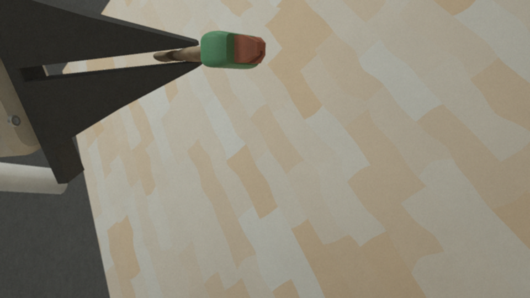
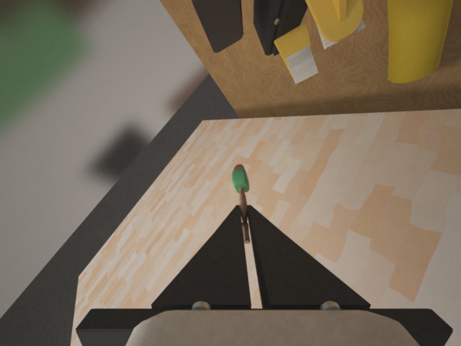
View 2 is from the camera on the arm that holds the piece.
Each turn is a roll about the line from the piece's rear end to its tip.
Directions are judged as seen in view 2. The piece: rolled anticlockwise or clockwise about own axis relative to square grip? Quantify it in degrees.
14.0° anticlockwise
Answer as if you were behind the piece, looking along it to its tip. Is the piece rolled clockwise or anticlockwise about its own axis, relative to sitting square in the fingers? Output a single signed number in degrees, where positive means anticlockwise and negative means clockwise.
14.0
